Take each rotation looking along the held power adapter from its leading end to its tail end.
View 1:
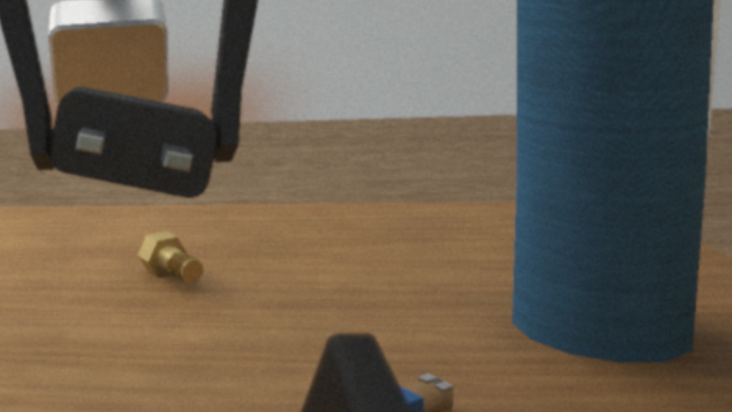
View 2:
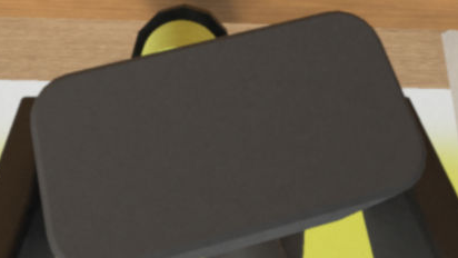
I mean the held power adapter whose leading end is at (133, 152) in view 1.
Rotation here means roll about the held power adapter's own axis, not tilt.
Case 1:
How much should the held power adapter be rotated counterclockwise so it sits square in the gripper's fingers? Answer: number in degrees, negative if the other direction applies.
+14.1

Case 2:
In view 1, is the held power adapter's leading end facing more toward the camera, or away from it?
toward
